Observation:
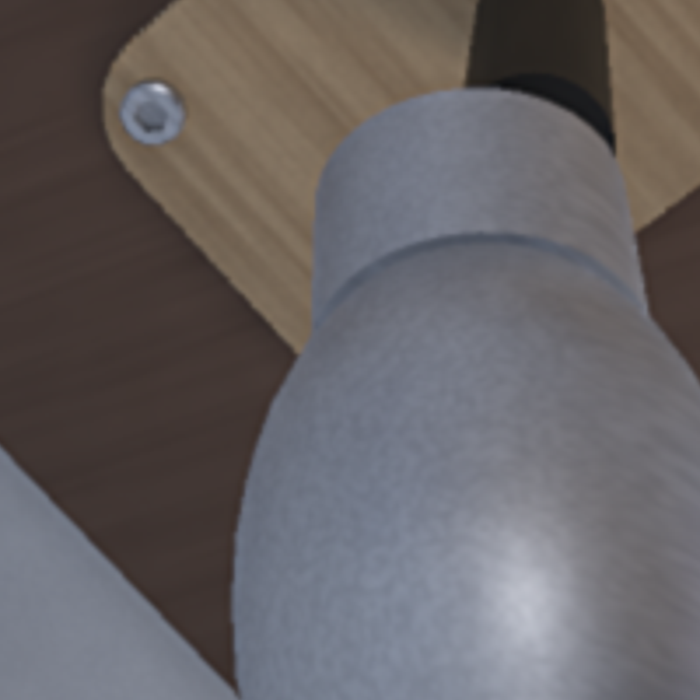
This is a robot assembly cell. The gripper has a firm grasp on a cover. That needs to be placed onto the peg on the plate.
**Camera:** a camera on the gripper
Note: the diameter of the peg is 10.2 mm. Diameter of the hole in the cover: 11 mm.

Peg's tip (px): (535, 148)
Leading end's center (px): (469, 205)
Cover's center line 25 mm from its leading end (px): (497, 577)
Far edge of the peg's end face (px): (528, 223)
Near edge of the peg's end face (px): (541, 73)
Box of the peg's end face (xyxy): [455, 72, 616, 223]
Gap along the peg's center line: 7.9 mm
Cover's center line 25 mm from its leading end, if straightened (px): (441, 431)
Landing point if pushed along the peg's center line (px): (476, 154)
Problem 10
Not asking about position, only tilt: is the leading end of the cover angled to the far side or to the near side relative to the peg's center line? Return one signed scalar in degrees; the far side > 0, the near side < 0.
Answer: -19
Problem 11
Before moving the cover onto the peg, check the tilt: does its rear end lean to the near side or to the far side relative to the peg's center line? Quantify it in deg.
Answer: Far side, 19°
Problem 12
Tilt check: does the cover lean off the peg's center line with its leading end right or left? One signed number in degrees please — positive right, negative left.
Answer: -7
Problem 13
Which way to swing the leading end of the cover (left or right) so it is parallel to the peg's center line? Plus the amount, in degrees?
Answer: Right, 7°
